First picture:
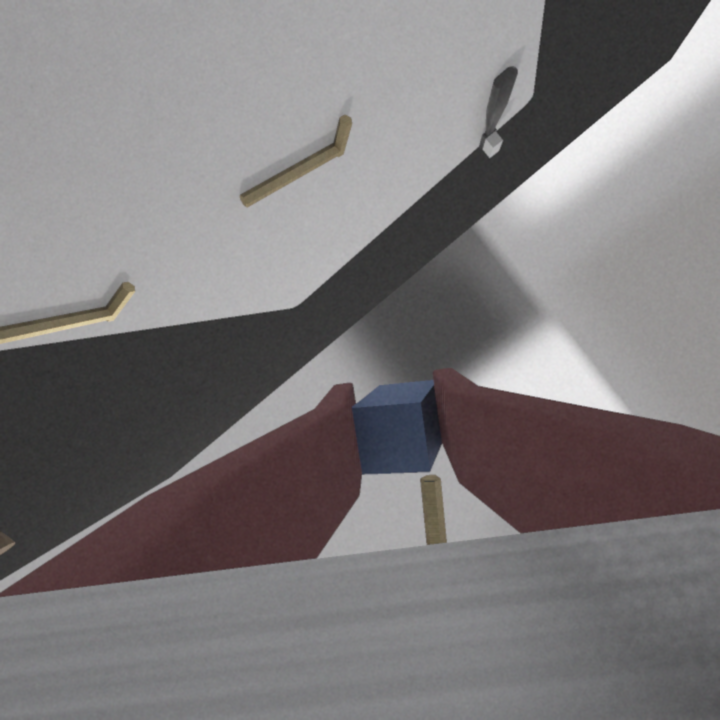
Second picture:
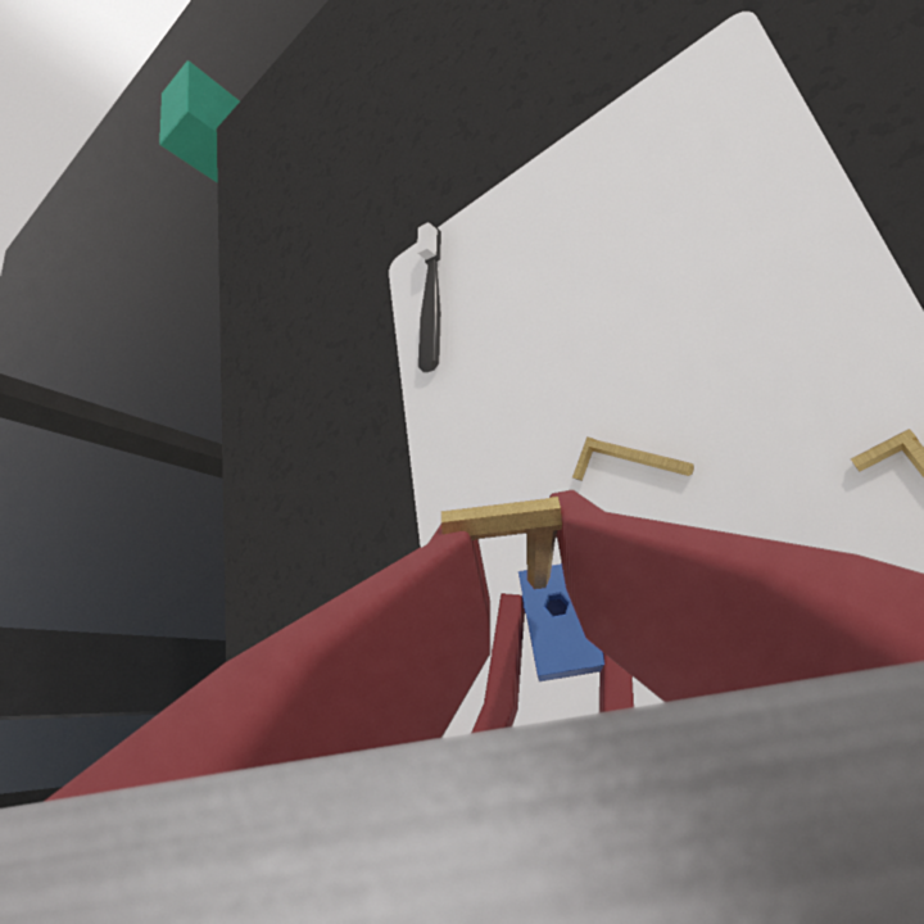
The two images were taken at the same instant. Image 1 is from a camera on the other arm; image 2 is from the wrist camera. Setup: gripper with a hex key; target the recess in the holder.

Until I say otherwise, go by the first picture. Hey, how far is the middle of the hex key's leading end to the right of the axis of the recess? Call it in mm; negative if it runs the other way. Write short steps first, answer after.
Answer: Tip at (430, 477), recess at (409, 451)
Gap along the axis ≈ 10.4 mm
Pushed straight in, it lands at (425, 444)
Its miss has a component of 17.2 px right
Scale that way ≈ 3.41 px/mm
Offset = 17.2 / 3.41 = 5.0 mm
Answer: 5.0

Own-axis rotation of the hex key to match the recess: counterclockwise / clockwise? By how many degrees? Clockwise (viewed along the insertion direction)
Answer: 3° counterclockwise

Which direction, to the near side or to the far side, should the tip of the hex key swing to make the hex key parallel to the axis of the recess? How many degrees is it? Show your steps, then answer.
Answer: Tip at (430, 477)
10 mm back along its center line: (433, 509)
If it were straight, that would be at (434, 509)
The difference has a component of 0.2 px to the near side
At about 1.43 px/mm, that's 0.2 / 1.43 = 0.1 mm
Its tail end leans asin(0.1 / 10) = 1° that way, so its tip points to the far side
Answer: 1° to the near side

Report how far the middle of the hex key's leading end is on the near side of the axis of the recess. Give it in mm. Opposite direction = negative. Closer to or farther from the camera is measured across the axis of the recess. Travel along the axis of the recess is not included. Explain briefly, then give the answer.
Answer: Tip at (430, 477), recess at (409, 451)
Gap along the axis ≈ 10.4 mm
Pushed straight in, it lands at (425, 444)
Its miss has a component of 4.7 px to the far side
Scale that way ≈ 1.04 px/mm
Offset = 4.7 / 1.04 = 4.5 mm
Answer: -4.5
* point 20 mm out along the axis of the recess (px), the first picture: (418, 516)
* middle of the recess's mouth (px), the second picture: (556, 604)
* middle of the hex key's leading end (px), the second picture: (538, 579)
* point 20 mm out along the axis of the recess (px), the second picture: (557, 588)
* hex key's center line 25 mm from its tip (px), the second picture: (540, 555)
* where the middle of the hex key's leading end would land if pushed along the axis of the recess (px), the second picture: (539, 587)

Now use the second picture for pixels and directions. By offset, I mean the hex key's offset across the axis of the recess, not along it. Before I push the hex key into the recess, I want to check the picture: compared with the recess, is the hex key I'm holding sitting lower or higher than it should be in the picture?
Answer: higher

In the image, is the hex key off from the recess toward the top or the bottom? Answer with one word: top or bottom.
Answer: top
